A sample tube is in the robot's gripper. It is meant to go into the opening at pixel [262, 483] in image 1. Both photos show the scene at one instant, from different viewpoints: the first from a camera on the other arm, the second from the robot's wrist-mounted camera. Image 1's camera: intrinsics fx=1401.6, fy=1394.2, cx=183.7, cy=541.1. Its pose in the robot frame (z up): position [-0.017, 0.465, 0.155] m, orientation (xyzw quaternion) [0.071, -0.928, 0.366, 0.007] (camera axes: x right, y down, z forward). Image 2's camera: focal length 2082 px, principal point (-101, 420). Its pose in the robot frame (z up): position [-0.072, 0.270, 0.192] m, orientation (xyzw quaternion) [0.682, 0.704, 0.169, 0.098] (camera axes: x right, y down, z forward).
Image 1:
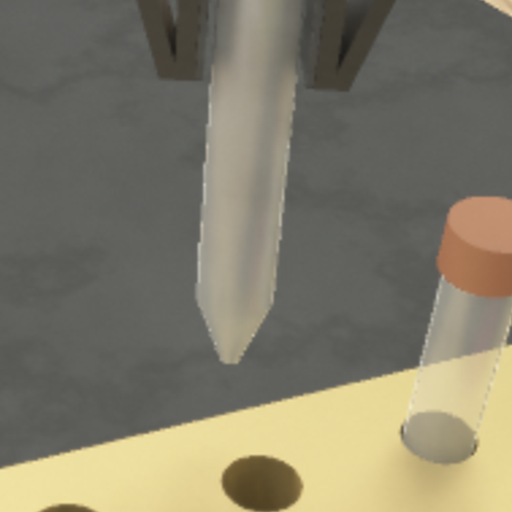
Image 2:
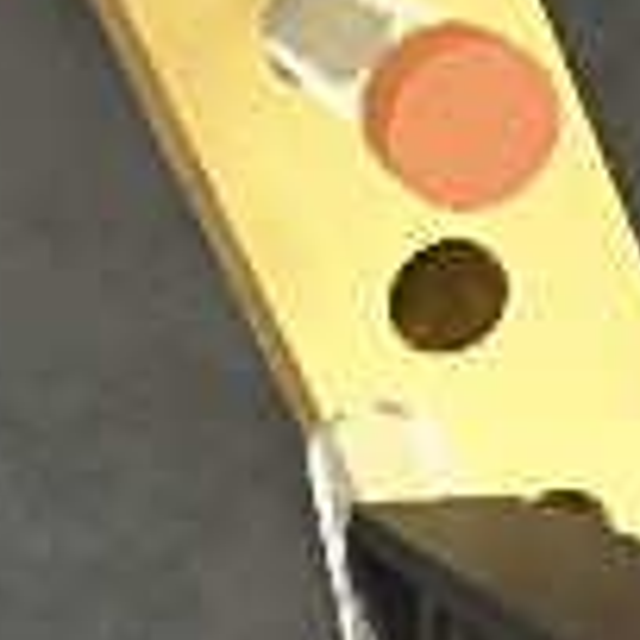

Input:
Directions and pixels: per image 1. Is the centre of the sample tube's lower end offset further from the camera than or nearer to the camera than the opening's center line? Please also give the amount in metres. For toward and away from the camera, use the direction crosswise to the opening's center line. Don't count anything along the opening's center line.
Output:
further, 0.0104 m

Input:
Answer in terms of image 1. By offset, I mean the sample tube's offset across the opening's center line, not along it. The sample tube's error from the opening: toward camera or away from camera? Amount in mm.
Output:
Away from camera, 10.4 mm.

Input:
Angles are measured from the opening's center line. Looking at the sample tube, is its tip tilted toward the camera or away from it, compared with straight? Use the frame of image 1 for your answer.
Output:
toward

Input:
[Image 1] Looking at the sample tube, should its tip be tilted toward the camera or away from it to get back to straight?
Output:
away

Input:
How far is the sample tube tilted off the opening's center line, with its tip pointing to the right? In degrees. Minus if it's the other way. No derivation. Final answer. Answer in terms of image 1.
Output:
2
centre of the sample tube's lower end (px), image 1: (229, 359)
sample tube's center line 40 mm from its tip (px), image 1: (256, 44)
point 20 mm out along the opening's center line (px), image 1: (280, 364)
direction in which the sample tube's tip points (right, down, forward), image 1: [-0.06, 0.80, 0.59]
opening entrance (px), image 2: (448, 297)
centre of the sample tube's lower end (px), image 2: (360, 414)
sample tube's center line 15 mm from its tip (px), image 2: (382, 493)
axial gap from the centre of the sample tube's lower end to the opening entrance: 0.0113 m
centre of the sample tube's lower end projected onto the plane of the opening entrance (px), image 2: (321, 366)
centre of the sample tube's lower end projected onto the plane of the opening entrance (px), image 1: (221, 424)
